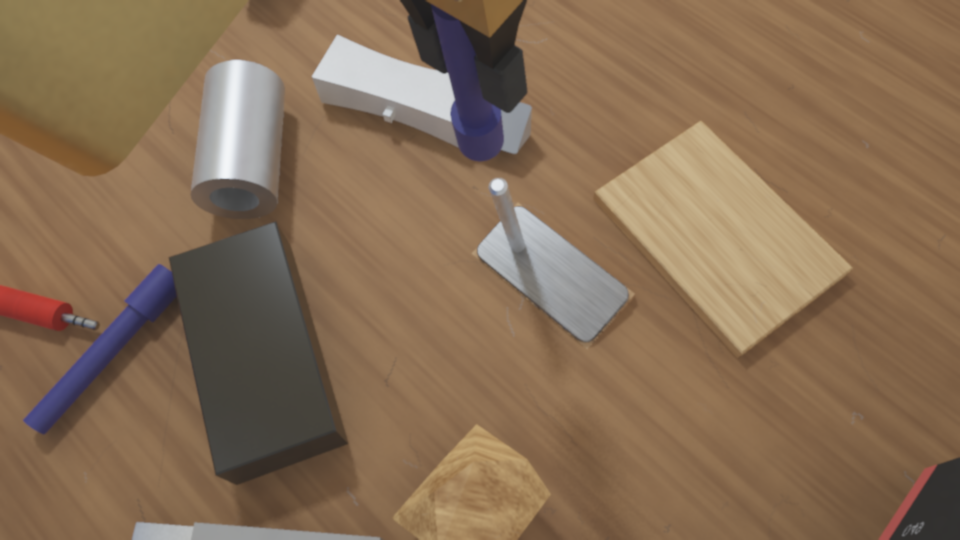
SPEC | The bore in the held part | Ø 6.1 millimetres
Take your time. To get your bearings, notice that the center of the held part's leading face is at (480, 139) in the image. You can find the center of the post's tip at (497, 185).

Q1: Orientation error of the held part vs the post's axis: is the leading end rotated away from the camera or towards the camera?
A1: Away

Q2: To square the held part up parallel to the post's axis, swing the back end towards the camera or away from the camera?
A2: Away

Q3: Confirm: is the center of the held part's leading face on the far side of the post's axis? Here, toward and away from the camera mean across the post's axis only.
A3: Yes

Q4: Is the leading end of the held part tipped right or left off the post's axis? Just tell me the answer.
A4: Left

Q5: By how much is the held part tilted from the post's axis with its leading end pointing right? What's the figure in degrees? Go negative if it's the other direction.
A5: -3.0

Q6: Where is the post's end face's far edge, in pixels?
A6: (495, 180)

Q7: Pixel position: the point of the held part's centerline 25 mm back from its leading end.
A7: (473, 99)

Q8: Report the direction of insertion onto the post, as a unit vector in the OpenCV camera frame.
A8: [0.15, 0.28, 0.95]

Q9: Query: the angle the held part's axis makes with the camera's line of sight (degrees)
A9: 21.9

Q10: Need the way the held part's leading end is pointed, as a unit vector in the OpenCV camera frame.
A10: [0.07, 0.20, 0.98]

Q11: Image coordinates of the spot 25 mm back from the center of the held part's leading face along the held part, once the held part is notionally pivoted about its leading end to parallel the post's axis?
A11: (464, 91)

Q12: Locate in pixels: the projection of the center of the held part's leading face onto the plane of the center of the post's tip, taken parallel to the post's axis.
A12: (493, 178)
